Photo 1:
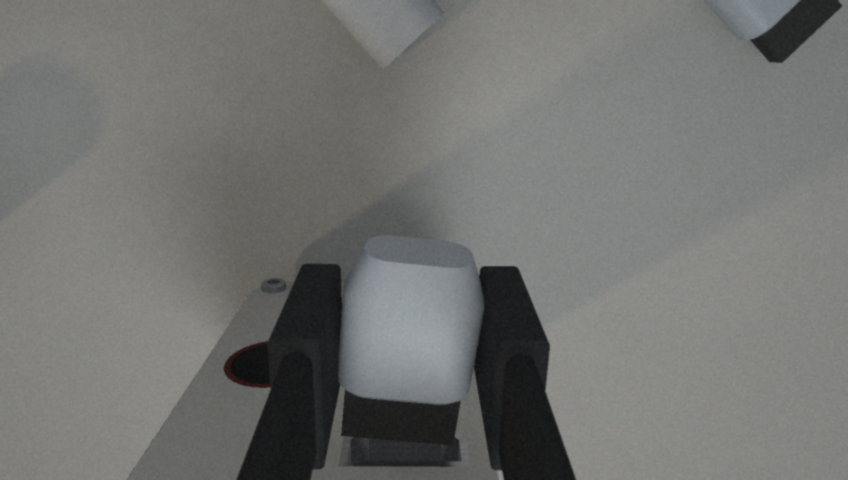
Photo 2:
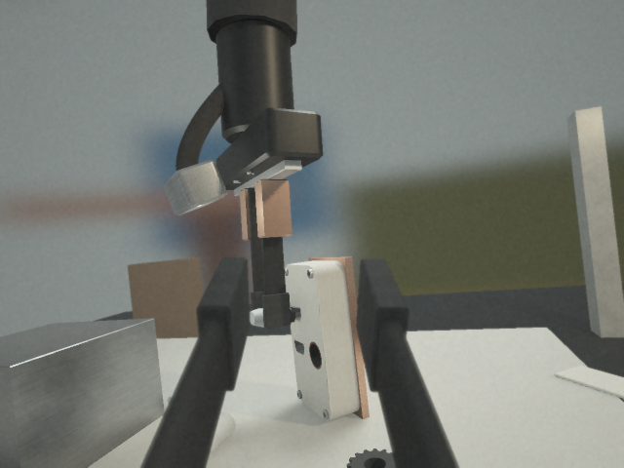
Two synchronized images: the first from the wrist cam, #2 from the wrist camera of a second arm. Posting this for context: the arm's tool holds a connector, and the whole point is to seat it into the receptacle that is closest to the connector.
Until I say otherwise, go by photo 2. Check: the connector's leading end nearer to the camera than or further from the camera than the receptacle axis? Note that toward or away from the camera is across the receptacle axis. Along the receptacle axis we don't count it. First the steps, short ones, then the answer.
Photo 2: tip at [292, 315], receptacle at [295, 313]
Photo 1: tip at [398, 423], receptacle at [404, 443]
Let g be the gap along the axis, d the offset away from photo 2's camera, and s the offset downward in photo 2
s ≈ 0.5 mm
In photo 2 it looks 2.8 mm out along the axis: 0.93 g + 0.38 d = 2.8
In photo 1 it looks -1.1 mm across the axis (right is positive): 0.98 d - 0.2 s = -1.1
Solving: g = 3.4 mm, d = -1.0 mm
Answer: nearer
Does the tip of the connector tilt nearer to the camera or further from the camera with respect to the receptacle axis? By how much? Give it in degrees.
nearer, 4°
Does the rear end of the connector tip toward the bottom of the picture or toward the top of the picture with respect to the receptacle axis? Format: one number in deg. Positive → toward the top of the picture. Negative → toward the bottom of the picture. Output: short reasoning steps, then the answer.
Tip at [292, 315]
20 mm back along its center line: [264, 317]
If it were straight, that would be at [265, 320]
The difference has a component of 3.6 px toward the top of the picture
At about 1.46 px/mm, that's 3.6 / 1.46 = 2.5 mm
Its rear end leans asin(2.5 / 20) = 7° that way, so its tip points toward the bottom of the picture
Answer: +7
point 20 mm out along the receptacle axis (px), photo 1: [406, 325]
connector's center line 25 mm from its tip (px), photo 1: [416, 278]
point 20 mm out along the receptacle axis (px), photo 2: [269, 319]
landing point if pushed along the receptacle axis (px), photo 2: [296, 314]
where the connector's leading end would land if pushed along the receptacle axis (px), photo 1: [397, 442]
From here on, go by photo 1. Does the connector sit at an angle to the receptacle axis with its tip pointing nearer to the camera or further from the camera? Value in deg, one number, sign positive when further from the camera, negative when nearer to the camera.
+6
